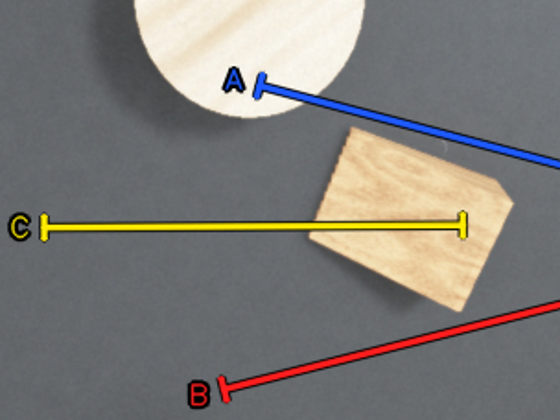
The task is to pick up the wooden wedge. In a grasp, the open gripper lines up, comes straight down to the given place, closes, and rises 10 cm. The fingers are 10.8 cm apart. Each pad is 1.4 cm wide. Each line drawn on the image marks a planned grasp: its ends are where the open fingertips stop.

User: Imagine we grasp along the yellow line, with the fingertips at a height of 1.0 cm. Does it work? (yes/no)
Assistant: no
